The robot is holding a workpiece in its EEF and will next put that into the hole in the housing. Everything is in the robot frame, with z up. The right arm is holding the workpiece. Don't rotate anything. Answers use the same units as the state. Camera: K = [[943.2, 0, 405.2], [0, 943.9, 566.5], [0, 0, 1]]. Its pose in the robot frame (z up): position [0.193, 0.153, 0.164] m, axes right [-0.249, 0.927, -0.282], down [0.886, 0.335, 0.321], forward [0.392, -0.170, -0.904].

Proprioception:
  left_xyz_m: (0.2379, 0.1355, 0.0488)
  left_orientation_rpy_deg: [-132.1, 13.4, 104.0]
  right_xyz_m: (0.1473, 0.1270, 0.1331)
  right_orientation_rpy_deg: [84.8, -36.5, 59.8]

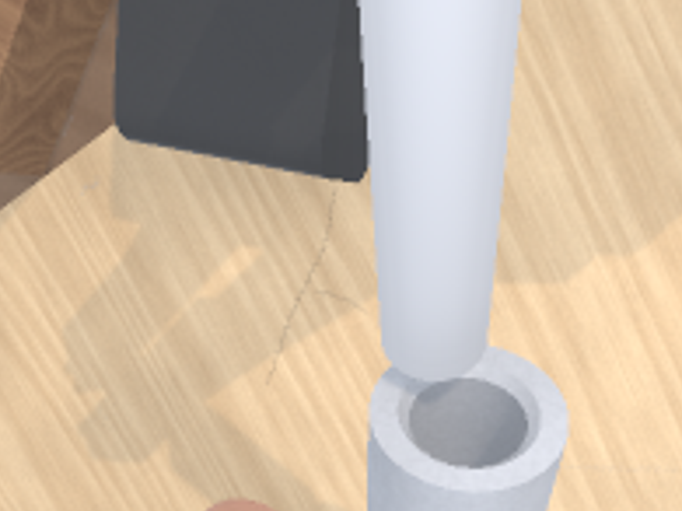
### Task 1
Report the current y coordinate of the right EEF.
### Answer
0.1270 m
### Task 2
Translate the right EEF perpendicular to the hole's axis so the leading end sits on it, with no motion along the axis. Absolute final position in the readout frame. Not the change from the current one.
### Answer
(0.1501, 0.1331, 0.1373)
